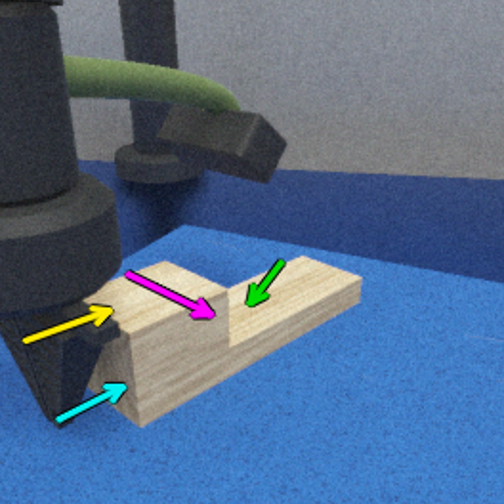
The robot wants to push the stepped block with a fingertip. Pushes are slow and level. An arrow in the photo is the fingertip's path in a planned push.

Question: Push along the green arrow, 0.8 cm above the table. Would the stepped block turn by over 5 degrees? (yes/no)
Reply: yes
